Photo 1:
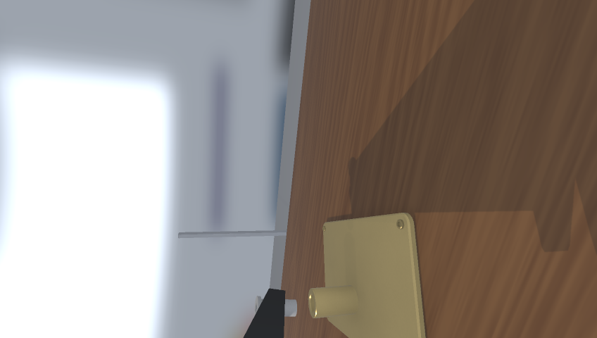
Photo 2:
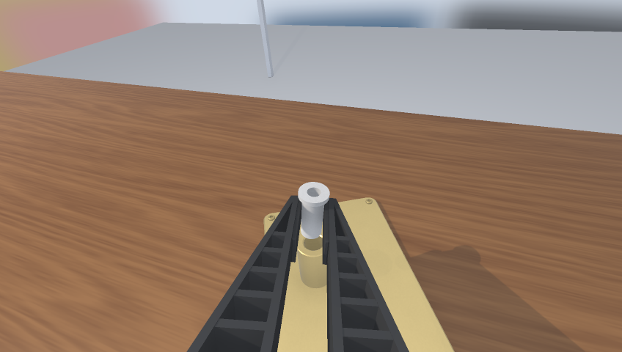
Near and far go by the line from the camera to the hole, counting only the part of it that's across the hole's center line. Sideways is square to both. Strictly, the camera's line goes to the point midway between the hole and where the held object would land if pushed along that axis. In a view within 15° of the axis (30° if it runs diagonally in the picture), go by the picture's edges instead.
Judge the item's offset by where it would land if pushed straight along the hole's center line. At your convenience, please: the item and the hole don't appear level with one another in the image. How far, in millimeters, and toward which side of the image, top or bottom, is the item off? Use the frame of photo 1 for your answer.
Toward the bottom, 1.9 mm
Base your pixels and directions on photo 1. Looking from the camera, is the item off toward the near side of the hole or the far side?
Near side
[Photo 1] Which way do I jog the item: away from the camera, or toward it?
away
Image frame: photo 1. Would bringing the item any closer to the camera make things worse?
Yes
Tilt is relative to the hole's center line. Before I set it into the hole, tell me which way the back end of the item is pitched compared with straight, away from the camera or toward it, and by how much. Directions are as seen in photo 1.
Toward the camera by 3°
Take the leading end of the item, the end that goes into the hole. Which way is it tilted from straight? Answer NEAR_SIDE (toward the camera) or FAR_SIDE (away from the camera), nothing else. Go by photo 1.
FAR_SIDE
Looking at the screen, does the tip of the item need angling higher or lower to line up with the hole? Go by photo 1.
Higher
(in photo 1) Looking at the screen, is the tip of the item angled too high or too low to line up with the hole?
Too low
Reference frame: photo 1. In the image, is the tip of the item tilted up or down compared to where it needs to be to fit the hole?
down
